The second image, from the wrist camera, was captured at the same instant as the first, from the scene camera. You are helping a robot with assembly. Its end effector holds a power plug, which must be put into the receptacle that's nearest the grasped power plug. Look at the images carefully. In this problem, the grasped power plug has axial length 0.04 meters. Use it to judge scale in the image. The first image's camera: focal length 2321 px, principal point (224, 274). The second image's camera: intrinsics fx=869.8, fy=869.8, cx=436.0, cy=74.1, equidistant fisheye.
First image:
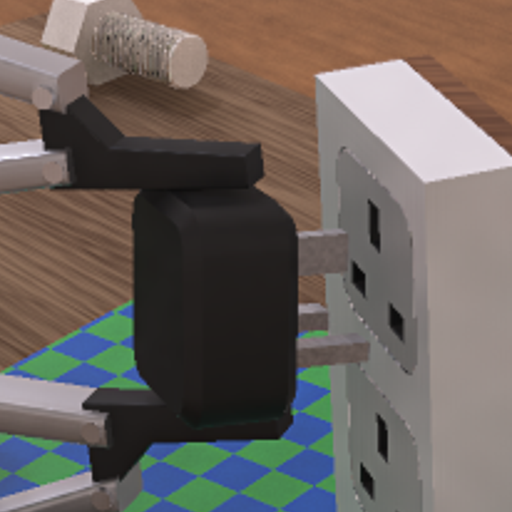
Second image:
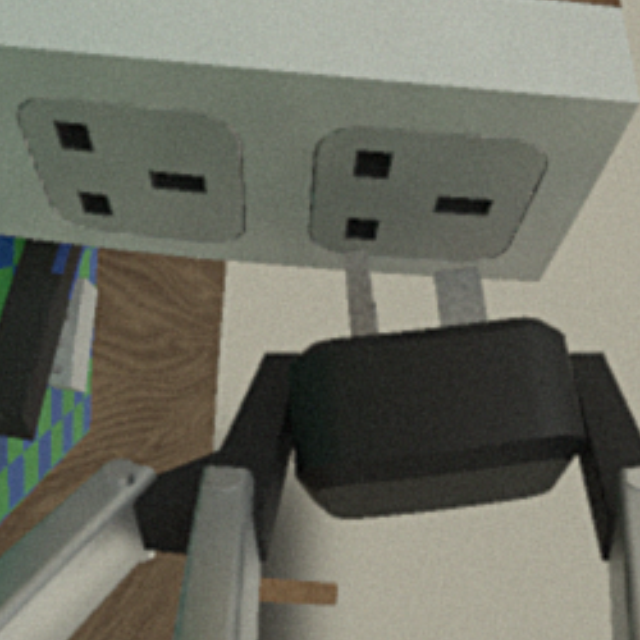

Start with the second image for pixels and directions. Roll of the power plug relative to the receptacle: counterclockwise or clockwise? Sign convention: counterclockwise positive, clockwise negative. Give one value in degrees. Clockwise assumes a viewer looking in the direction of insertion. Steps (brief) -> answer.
Across its leading end, its midline runs from (350, 283) to (478, 269)
Matched to the receptacle, that would run from (350, 279) to (477, 273)
So it's rolled about 9° counterclockwise
=> 9
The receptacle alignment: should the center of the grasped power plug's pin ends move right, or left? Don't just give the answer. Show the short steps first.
Leading end at (414, 277), receptacle at (420, 203)
Gap along the axis ≈ 10.0 mm
Pushed straight in, it lands at (414, 228)
Its miss has a component of 6.1 px left
Scale that way ≈ 5.57 px/mm
Offset = 6.1 / 5.57 = 1.1 mm
=> right
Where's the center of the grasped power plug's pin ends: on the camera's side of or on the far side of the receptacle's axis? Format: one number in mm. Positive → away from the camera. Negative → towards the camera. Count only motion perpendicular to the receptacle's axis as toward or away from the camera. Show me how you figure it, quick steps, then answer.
The second image: leading end at (414, 277), receptacle at (420, 203)
The first image: leading end at (345, 286), receptacle at (375, 259)
Let g be the gap along the axis, d the offset away from the second image's camera, and s the offset to the right in the second image
s ≈ -1.1 mm
In the second image it looks 13.3 mm out along the axis: 0.86 g + 0.51 d = 13.3
In the first image it looks 7.0 mm out along the axis: 0.95 g - 0.29 d - 0.1 s = 7.0
Solving: g = 10.0 mm, d = 9.1 mm
=> 9.1
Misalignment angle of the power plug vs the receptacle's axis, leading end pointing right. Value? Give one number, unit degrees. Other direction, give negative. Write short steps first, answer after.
Leading end at (414, 277)
30 mm back along its center line: (435, 439)
If it were straight, that would be at (414, 439)
The difference has a component of 21.6 px right
At about 6.13 px/mm, that's 21.6 / 6.13 = 3.5 mm
Its rear end leans asin(3.5 / 30) = 7° that way, so its leading end points left
=> -7
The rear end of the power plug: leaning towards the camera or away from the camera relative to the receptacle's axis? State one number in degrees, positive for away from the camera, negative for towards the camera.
2
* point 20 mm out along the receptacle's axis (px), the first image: (283, 277)
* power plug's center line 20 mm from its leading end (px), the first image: (251, 294)
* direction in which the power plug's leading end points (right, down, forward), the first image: [0.95, -0.08, 0.31]
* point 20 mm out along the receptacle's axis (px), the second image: (420, 307)
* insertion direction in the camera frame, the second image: [-0.01, -0.77, 0.63]
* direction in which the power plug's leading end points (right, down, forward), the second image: [-0.13, -0.79, 0.60]
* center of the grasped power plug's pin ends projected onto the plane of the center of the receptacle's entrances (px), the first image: (391, 276)
